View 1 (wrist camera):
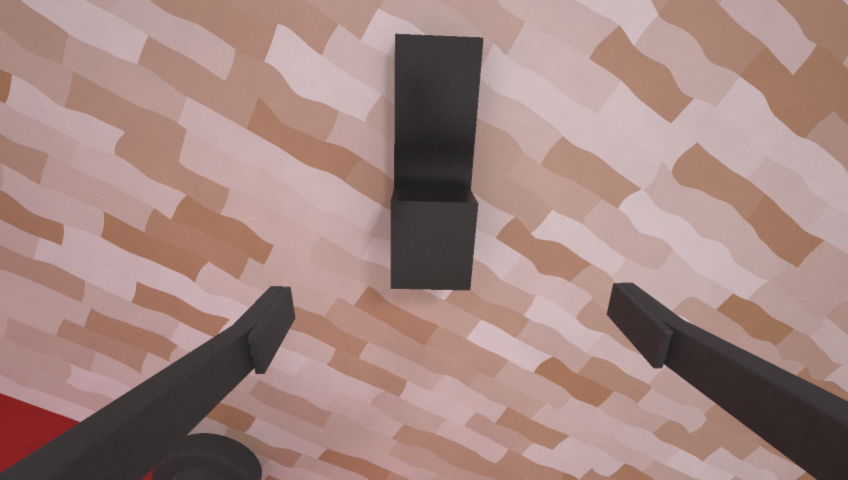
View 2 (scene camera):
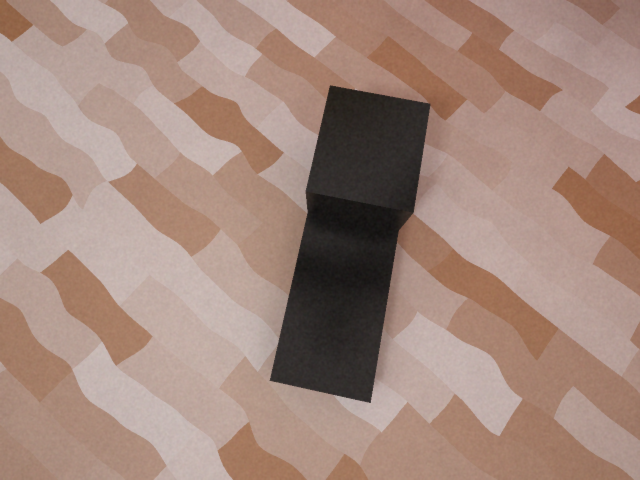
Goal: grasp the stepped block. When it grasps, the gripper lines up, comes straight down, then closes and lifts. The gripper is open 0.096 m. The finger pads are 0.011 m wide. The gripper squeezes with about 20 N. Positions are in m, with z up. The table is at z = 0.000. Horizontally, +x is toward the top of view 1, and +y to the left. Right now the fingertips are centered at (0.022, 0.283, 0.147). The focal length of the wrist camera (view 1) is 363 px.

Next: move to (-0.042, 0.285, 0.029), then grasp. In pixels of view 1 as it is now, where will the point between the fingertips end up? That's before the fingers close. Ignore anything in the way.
(430, 291)

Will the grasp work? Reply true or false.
false
